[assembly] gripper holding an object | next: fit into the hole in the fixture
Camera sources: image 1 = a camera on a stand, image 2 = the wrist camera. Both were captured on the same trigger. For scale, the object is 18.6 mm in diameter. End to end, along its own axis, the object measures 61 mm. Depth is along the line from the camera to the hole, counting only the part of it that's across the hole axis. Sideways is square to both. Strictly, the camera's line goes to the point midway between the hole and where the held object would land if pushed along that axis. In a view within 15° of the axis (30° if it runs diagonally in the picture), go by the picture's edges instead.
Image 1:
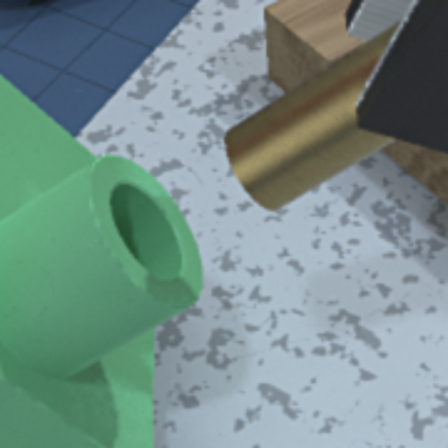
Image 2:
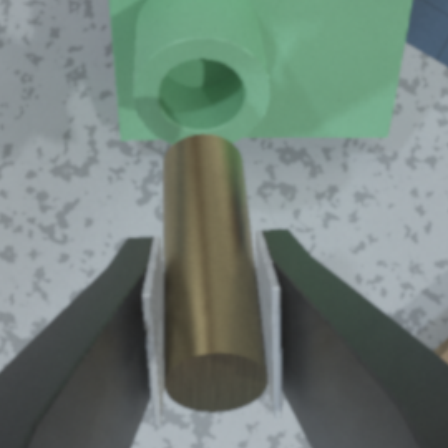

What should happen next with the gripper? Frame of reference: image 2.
It's lined up and straight, so guide it straight in.
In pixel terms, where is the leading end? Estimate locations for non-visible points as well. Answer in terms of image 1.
[254, 169]
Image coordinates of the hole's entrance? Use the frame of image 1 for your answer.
[148, 231]
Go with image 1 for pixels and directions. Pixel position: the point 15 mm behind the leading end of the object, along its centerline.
[313, 133]
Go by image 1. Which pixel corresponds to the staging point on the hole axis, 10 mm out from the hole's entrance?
[184, 208]
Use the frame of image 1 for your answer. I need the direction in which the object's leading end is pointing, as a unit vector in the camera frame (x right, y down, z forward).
[-0.82, 0.37, 0.44]
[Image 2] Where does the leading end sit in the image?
[202, 166]
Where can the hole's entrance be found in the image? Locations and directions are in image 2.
[202, 96]
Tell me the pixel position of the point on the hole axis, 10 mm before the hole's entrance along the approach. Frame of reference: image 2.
[203, 119]
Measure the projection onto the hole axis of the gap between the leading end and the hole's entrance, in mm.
28
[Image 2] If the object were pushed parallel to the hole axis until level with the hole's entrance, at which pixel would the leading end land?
[198, 96]
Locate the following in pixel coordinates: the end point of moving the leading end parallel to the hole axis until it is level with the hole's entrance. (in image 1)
[148, 234]
